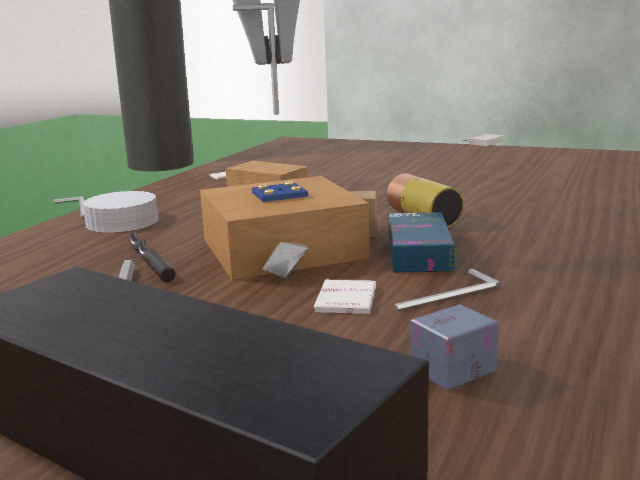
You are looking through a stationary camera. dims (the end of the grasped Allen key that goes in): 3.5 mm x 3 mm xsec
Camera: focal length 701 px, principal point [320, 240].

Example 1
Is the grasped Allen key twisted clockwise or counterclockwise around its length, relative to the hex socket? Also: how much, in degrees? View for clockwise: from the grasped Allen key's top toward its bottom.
Can't tell exactly from this view: probably between 49° clockwise and 26° counterclockwise. I'd look again from closer, or from another side.
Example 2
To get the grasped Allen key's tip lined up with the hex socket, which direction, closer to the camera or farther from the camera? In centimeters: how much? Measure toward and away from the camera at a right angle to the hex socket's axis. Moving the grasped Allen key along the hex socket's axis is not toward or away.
Unclear from this view: probably between 1.0 cm closer and 0.1 cm farther. A closer look or another angle would help.
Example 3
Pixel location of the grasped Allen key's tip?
[276, 114]
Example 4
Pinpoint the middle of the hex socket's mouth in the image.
[280, 189]
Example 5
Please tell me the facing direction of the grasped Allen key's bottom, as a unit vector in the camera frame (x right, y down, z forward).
[0.04, 0.95, 0.31]
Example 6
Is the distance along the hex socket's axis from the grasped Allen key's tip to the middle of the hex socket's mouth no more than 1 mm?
no
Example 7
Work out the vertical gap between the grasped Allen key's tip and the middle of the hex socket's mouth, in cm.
4.3 cm
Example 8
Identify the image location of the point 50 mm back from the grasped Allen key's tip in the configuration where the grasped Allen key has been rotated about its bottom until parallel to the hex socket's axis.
[271, 20]
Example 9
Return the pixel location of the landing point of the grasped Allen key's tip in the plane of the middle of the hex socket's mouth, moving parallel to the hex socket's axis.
[280, 188]
